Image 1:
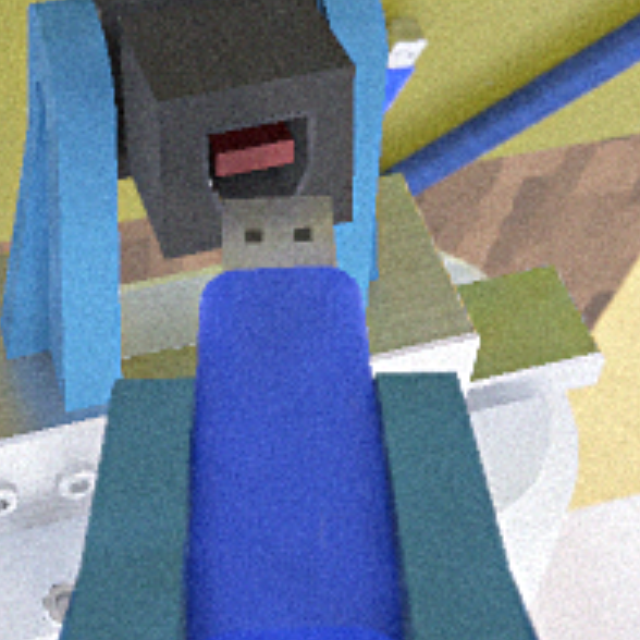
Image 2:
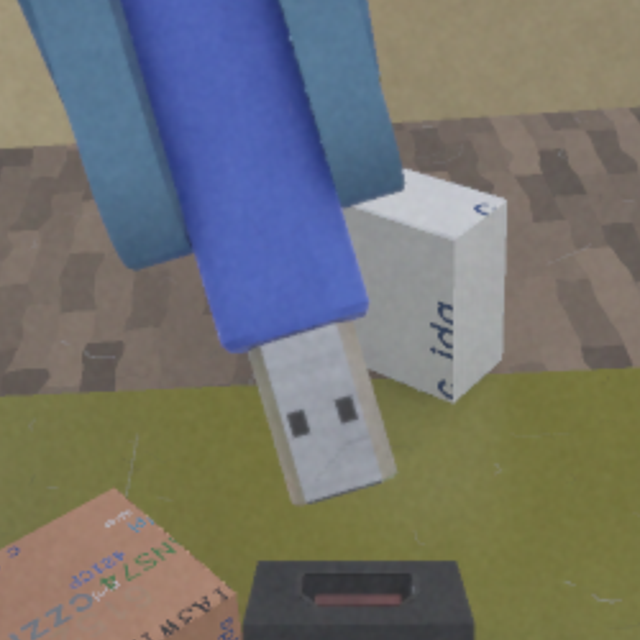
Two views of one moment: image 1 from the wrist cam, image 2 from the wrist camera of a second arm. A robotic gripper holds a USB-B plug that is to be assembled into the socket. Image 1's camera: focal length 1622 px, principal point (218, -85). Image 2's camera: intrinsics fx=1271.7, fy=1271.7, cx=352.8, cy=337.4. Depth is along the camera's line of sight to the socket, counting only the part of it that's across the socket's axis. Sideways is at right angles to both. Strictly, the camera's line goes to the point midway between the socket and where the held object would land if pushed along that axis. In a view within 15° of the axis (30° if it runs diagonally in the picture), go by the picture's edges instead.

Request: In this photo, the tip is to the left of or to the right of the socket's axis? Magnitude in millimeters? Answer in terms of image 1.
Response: Left, 1.2 mm
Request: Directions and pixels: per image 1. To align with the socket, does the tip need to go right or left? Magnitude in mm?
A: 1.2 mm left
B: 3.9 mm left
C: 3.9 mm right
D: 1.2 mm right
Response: D
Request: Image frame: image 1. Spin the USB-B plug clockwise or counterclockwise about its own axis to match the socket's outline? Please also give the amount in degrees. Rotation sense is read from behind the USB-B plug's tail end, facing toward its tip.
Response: Clockwise, 1°
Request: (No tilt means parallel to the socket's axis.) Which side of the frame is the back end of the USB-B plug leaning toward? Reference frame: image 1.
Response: Left
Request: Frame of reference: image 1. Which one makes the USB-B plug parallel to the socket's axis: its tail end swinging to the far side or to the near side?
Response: Far side
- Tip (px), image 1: (278, 238)
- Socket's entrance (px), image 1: (258, 164)
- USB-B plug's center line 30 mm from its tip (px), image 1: (290, 509)
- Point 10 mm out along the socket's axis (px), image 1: (299, 241)
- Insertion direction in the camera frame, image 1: [-0.28, -0.44, 0.85]
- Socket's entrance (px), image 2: (357, 589)
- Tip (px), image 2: (345, 489)
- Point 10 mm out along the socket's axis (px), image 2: (357, 458)
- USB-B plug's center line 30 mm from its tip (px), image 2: (230, 100)
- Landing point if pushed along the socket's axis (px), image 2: (346, 594)
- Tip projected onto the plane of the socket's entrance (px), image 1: (248, 177)
